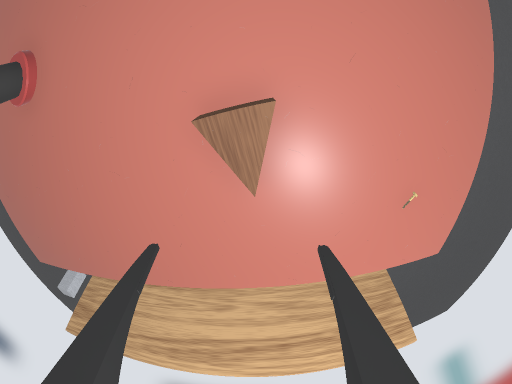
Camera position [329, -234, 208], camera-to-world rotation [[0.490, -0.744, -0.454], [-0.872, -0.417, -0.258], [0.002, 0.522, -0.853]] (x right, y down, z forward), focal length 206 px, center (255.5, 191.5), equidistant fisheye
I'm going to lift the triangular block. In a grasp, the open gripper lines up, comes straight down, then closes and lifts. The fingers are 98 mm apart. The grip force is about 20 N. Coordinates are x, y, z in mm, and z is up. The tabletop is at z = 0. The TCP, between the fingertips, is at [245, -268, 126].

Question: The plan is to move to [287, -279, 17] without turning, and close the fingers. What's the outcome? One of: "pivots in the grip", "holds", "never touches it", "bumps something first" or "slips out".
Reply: bumps something first

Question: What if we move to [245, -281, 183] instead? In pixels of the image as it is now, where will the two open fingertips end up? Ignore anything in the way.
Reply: [152, 339] and [360, 339]

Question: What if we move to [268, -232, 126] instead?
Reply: [113, 195] and [293, 194]

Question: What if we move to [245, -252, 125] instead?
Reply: [138, 235] and [297, 238]

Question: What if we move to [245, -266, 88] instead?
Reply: [174, 209] and [304, 209]

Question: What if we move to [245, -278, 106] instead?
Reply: [182, 232] and [322, 231]

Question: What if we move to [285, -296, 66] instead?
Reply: [234, 172] and [354, 173]

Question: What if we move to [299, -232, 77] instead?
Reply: [159, 124] and [305, 119]

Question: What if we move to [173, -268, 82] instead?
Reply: [160, 256] and [257, 260]
